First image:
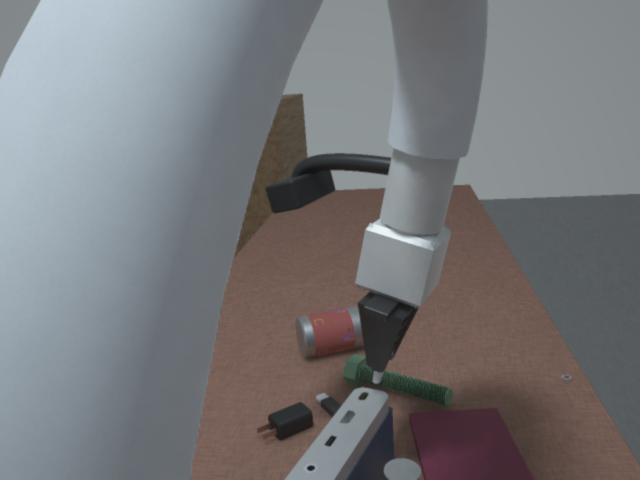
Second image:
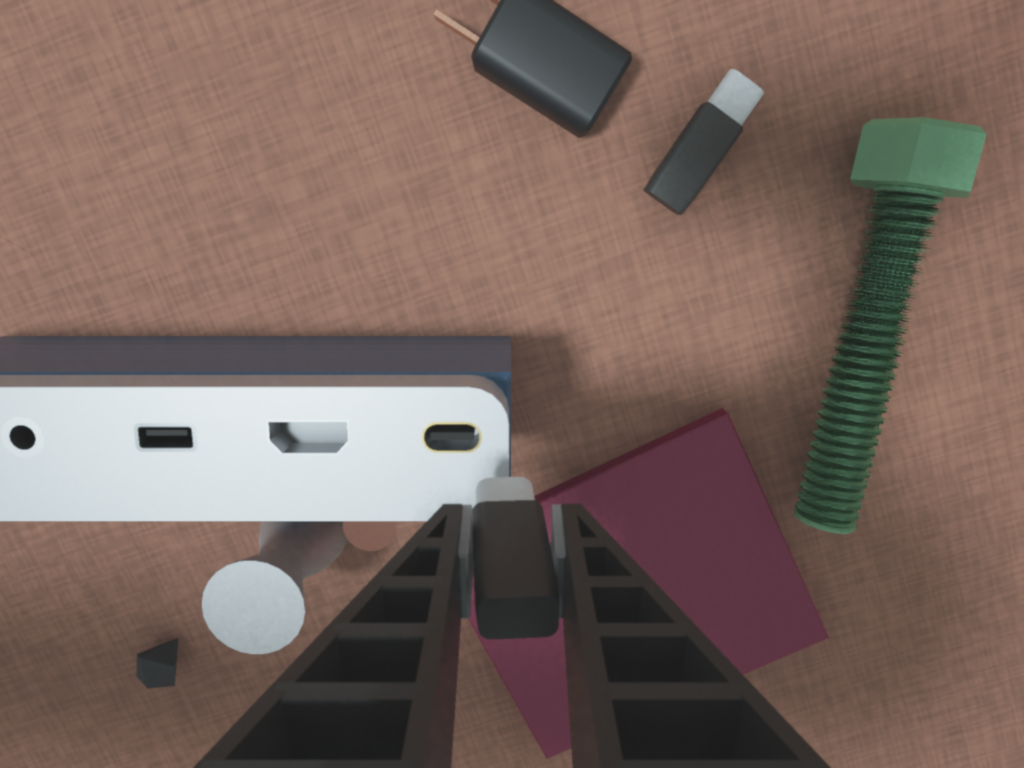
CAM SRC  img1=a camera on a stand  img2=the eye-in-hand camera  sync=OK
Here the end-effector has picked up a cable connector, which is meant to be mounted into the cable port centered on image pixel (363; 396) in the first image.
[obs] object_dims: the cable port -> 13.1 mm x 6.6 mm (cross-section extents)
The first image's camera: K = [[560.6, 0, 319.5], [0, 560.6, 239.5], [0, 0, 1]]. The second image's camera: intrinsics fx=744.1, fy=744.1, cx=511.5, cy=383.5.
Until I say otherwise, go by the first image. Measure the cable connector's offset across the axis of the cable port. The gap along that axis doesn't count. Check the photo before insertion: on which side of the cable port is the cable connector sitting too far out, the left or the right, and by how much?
The right, 12.8 mm

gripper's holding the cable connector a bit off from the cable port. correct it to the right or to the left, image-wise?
to the left

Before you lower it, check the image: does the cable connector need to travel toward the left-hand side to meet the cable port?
Yes

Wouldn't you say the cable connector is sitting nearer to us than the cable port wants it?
No

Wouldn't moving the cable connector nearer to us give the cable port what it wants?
Yes

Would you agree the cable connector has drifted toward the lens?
No

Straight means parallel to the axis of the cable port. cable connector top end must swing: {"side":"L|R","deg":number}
{"side":"L","deg":11}

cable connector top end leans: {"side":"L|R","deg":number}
{"side":"R","deg":11}
